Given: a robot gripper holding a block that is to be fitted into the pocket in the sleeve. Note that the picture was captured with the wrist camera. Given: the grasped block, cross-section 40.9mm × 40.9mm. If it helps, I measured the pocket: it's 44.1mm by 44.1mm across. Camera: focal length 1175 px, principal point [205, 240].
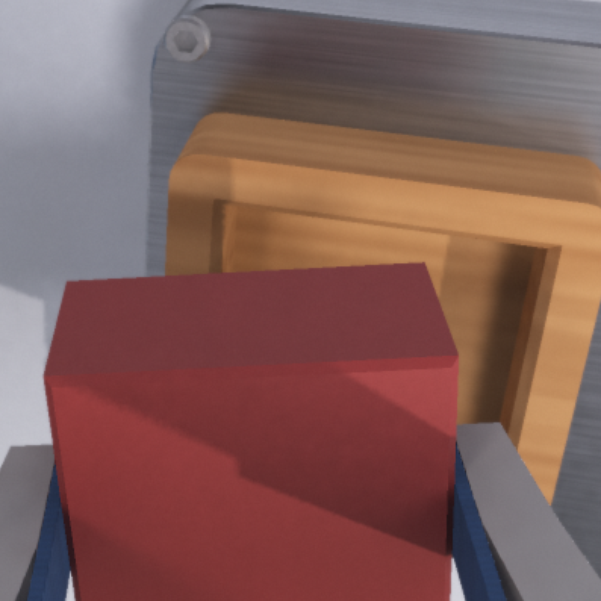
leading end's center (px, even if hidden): [252, 417]
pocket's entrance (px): [364, 366]
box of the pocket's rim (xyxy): [206, 209, 548, 510]
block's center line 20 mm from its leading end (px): [258, 523]
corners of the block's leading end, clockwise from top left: [75, 283], [416, 265], [411, 538], [108, 551]
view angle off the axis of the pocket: 33°
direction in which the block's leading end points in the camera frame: [0.01, -0.43, 0.90]
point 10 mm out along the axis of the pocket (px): [358, 405]
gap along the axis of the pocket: 28.2 mm
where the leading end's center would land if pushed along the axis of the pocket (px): [284, 303]
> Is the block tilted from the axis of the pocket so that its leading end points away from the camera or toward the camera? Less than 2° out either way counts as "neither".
away
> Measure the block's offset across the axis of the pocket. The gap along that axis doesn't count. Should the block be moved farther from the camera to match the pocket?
Yes
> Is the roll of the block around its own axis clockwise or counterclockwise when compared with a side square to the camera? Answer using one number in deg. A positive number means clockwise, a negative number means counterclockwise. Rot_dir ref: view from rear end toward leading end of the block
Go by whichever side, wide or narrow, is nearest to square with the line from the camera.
0
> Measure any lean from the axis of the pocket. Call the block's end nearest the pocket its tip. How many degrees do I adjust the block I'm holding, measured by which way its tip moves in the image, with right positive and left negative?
11°
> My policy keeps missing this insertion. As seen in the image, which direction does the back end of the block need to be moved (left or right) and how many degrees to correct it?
Left, 11 degrees
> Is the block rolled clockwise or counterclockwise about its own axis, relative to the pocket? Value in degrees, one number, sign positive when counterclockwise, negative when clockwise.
7
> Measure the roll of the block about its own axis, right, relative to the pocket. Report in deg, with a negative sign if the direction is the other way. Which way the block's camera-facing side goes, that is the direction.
-7
